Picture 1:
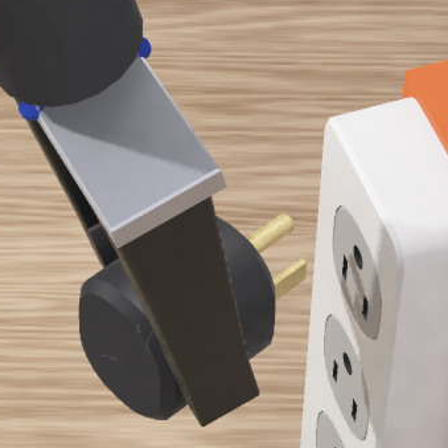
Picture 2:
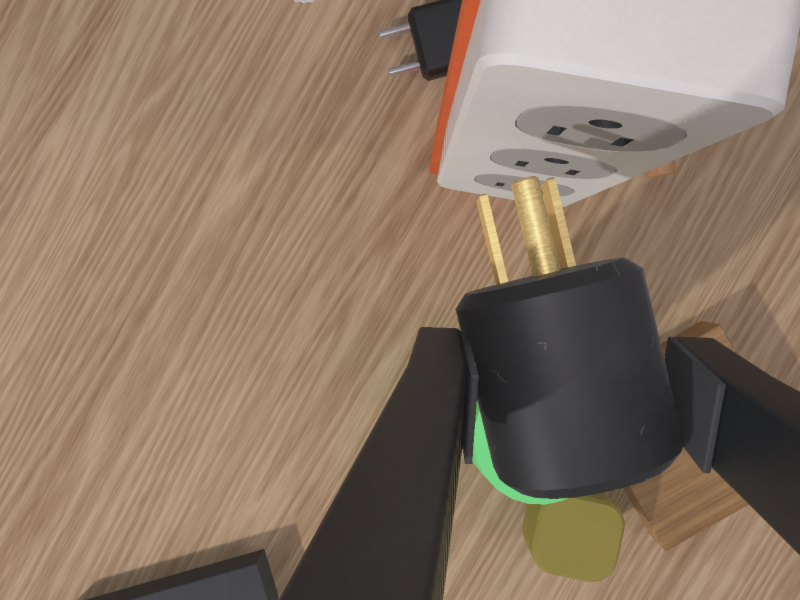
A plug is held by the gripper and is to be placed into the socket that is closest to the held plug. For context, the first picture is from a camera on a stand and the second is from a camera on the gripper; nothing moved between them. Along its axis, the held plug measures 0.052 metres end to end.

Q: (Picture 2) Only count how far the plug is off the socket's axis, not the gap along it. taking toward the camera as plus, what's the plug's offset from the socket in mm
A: +5.5 mm

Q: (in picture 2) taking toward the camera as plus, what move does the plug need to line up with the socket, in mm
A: -5.5 mm

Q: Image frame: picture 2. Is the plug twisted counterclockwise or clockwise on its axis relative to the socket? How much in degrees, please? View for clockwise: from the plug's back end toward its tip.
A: 0 degrees

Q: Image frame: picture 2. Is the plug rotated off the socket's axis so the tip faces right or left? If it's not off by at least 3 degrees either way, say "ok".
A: left

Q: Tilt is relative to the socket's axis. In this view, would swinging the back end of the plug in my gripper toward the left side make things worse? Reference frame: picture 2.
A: No
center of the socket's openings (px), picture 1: (356,273)
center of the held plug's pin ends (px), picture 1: (287,238)
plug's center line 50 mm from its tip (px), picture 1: (125,351)
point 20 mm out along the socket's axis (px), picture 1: (275,295)
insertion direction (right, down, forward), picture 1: [0.95, -0.25, 0.19]
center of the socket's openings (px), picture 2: (596,131)
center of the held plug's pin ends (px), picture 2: (518,183)
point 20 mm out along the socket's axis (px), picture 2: (576,238)
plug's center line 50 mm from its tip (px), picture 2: (582,453)
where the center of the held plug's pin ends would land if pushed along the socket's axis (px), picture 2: (530,115)
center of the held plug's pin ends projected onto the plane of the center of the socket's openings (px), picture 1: (336,224)
